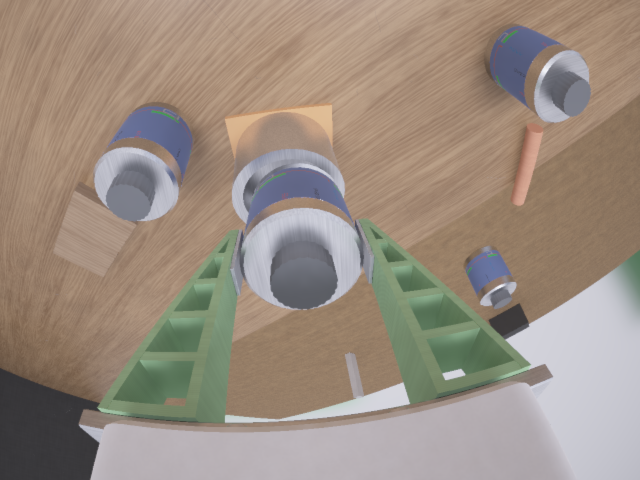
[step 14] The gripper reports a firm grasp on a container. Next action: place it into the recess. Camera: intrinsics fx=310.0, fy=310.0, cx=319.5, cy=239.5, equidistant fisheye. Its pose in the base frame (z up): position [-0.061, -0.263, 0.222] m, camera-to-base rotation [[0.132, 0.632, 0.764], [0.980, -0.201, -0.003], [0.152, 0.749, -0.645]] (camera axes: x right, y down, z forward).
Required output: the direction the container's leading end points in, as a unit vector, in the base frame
[0.30, 0.00, -0.95]
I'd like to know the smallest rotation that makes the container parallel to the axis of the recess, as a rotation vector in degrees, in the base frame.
[0, 18, 0]
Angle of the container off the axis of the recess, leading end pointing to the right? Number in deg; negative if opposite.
2
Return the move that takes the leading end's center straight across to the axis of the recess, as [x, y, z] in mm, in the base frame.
[-0.2, -4.4, 0.0]
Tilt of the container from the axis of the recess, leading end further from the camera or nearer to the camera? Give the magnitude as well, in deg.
18 degrees further
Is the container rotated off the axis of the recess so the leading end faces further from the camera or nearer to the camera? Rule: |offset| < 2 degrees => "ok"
Further
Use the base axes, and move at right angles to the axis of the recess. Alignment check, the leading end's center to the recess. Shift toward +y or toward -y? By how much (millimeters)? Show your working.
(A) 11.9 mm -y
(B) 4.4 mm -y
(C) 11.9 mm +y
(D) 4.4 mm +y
Move to the right ≈ -4.4 mm, along [0.10, 1.00, 0.00]
Move further from the camera ≈ 0.2 mm, along [1.00, -0.10, 0.00]
y: -4.4 × 1.0 + 0.2 × -0.1 = -4.4 mm
So: B
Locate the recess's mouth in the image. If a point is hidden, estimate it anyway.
[288, 197]
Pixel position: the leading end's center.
[297, 205]
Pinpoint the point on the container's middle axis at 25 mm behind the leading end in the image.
[298, 225]
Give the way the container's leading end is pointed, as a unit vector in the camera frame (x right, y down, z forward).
[-0.10, -0.52, 0.85]
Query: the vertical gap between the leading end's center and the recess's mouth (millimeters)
8.8
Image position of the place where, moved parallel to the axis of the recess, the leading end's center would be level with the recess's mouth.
[295, 196]
